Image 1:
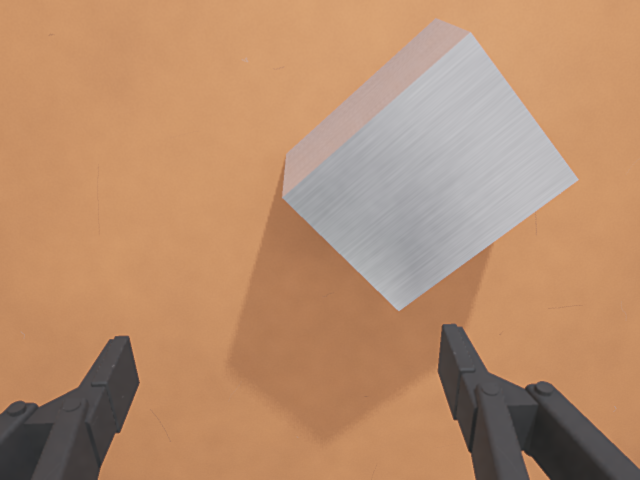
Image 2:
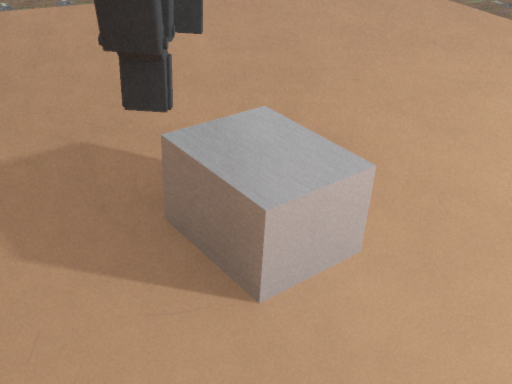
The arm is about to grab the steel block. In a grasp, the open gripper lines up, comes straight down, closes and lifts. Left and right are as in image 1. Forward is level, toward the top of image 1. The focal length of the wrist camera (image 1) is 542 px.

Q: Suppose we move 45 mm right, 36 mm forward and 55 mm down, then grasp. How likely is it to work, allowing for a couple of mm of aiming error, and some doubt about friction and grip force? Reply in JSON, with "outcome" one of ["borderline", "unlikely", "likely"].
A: {"outcome": "unlikely"}
